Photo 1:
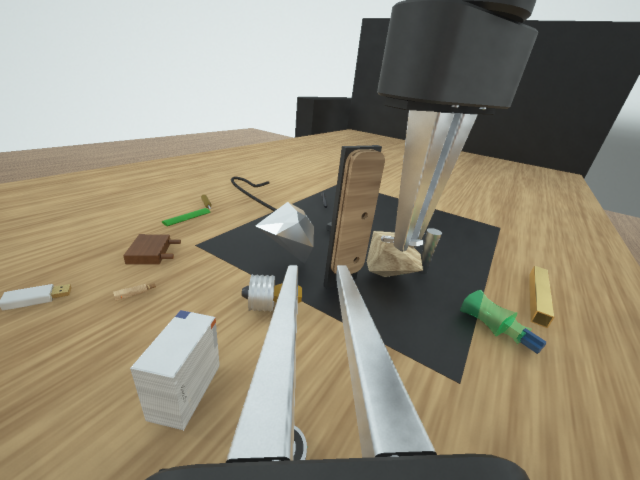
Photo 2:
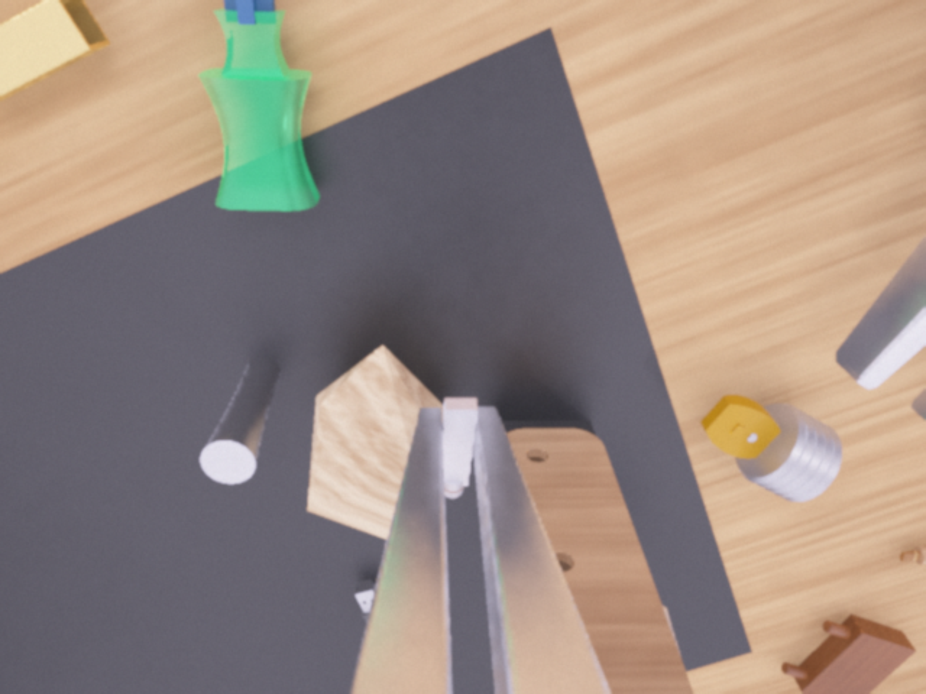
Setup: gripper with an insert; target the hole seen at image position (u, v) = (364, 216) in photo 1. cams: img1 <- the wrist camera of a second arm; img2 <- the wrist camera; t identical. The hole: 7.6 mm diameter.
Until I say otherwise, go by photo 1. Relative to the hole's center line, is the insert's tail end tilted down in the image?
No
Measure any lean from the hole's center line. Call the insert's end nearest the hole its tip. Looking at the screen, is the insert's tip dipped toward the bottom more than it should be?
Yes
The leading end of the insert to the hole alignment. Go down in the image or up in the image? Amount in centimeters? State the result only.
0.90 cm up
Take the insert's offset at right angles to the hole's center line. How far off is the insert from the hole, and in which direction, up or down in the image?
9.0 mm down
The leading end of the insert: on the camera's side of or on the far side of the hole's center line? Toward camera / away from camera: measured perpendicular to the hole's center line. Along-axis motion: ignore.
Far side
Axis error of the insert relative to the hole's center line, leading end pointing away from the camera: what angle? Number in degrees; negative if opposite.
13
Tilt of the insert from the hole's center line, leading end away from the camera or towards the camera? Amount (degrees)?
13° away
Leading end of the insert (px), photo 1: (383,238)
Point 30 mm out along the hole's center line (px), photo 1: (387,229)
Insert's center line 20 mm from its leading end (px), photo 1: (397,240)
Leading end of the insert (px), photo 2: (452,488)
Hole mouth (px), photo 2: (560,561)
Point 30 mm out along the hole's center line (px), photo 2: (570,478)
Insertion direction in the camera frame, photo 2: [-0.02, 0.88, 0.48]
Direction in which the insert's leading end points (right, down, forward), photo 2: [-0.06, 0.63, 0.77]
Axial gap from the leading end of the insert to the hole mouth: 0.26 cm
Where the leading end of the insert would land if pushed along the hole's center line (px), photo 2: (452,494)
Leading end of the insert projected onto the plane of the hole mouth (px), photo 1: (381,237)
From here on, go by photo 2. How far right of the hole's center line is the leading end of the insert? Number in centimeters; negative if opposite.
-3.38
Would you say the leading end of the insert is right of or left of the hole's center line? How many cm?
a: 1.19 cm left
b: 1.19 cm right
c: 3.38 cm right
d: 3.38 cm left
d
